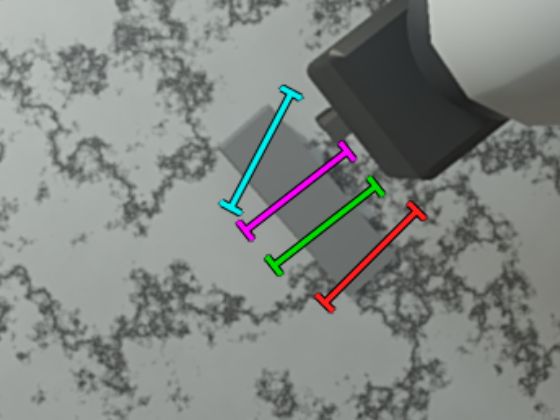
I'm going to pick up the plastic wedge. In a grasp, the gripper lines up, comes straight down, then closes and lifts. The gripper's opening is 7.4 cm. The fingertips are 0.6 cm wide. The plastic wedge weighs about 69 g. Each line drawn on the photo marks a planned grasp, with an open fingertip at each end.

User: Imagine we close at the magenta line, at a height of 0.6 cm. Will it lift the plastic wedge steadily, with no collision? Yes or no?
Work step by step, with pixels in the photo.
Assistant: Open fingertips: [245, 230] and [347, 151]
Way in: clear.
The fingers overlap it by 1.6 cm from their tips.
Width at the pads: 3.5 cm
Once gripped, the pads press on it head-on.
Weight: about 69 g
Center of mass: [289, 180], 0.8 cm horizontally from the middle of where it's gripped
The pads can hold that.
Answer: Yes
